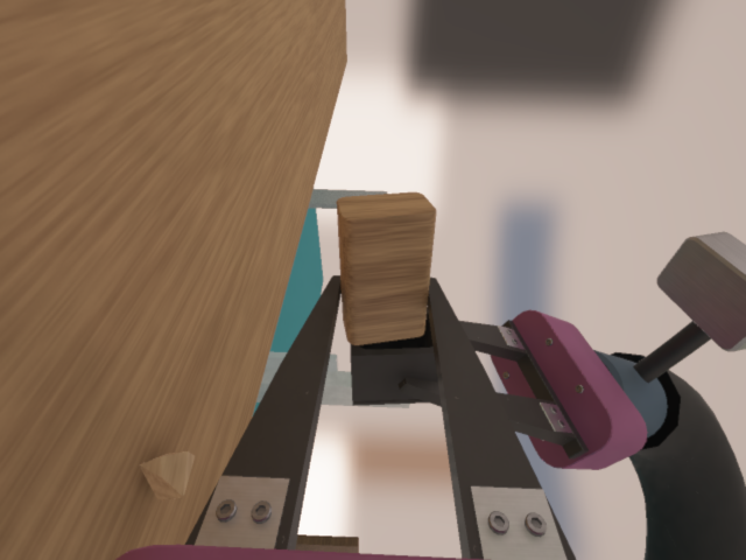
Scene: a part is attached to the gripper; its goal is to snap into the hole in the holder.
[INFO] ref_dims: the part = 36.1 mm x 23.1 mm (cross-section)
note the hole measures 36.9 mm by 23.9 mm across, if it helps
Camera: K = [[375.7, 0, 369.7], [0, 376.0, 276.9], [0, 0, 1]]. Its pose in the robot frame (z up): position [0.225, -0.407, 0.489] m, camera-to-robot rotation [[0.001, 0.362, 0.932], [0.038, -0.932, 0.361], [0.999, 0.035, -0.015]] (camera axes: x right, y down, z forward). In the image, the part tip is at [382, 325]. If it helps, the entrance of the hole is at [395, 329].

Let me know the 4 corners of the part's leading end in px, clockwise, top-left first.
[342, 315], [412, 306], [425, 335], [349, 346]
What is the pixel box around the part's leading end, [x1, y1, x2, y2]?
[342, 306, 425, 346]
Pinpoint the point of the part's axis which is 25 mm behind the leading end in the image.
[383, 280]
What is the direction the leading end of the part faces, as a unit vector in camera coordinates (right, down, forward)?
[0.00, 0.84, 0.55]
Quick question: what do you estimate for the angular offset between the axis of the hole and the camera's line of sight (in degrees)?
43
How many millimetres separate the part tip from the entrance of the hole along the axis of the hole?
3 mm
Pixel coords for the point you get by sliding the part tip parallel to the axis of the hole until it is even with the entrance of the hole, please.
[382, 330]
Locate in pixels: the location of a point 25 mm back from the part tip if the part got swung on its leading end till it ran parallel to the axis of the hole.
[384, 284]
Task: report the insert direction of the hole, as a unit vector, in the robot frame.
[0.87, -0.49, 0.01]
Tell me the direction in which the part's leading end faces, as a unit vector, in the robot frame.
[0.81, -0.58, 0.02]
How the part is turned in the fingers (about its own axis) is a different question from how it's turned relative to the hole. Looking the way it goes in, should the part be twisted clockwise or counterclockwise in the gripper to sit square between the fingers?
It should be twisted clockwise in the gripper.
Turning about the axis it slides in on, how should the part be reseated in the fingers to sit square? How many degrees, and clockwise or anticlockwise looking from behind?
14 degrees clockwise
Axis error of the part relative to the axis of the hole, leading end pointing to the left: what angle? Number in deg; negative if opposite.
-1
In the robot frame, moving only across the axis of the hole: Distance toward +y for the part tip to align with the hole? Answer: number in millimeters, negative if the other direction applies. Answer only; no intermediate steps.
1
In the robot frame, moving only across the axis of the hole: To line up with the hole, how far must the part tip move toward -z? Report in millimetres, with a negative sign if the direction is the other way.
-6
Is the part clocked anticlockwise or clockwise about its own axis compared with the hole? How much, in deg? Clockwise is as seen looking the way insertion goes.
9 deg anticlockwise
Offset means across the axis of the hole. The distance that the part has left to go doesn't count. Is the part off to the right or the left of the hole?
It's off to the left.
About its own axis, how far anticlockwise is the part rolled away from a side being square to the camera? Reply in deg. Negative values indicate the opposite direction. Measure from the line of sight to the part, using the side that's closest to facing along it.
13
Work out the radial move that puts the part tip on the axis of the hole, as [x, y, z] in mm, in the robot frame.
[0.3, 0.7, 6.3]
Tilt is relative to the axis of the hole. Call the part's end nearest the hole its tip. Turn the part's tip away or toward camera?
away
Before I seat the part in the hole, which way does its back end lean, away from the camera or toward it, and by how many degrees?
Away from the camera, by 6 degrees.
